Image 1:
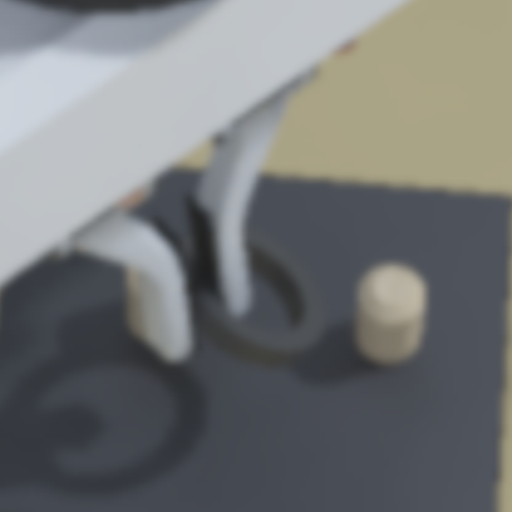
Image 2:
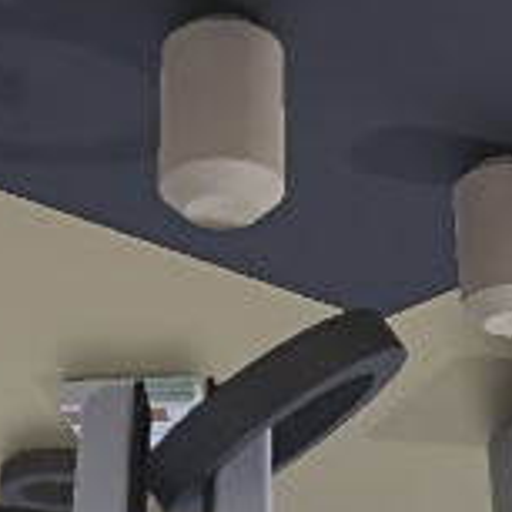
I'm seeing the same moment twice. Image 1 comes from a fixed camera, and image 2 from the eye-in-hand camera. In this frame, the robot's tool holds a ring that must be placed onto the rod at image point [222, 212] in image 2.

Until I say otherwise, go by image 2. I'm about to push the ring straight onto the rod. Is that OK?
No. Tilt the ring's tail end 34 deg left and 5 deg closer to the camera, pivoting on its leading end. Move the ring 2.8 mm left and 14.7 mm closer to the camera. Then push it straight on.
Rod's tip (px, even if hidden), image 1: [159, 268]
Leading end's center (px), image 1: [238, 304]
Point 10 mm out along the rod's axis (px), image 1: [160, 232]
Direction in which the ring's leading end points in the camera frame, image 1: [-0.51, 0.68, 0.53]
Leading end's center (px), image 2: [260, 395]
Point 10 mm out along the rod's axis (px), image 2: [222, 343]
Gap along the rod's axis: 8.5 mm
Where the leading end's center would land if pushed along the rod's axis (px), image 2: [259, 295]
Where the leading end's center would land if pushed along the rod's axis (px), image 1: [237, 334]

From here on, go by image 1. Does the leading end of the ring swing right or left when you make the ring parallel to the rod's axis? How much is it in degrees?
29 deg right

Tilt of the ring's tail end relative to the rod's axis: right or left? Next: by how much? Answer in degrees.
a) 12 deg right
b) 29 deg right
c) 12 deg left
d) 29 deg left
b

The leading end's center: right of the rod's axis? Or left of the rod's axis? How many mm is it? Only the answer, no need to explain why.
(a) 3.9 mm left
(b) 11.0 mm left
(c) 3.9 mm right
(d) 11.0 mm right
d

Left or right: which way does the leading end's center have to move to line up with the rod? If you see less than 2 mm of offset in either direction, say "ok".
Left

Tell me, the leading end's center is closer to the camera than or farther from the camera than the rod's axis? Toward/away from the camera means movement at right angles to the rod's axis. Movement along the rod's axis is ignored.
Closer
